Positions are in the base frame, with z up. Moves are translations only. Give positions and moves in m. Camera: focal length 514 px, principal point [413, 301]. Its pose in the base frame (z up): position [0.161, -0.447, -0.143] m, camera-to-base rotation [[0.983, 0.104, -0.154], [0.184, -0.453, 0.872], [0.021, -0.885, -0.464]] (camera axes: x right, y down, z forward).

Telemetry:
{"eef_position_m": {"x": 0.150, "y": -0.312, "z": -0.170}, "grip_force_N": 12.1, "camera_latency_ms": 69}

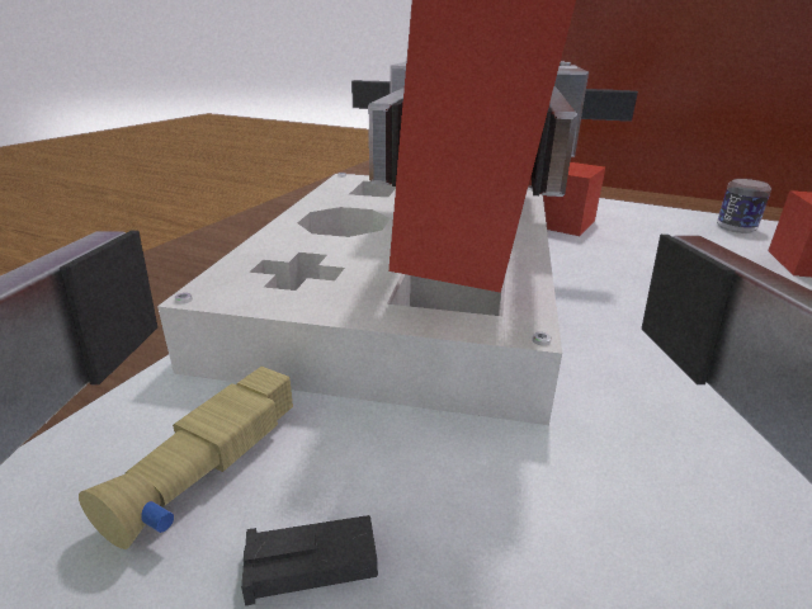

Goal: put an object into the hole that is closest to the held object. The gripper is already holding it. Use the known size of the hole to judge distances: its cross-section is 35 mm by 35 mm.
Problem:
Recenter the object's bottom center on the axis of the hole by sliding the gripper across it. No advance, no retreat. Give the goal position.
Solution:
{"x": 0.150, "y": -0.305, "z": -0.170}
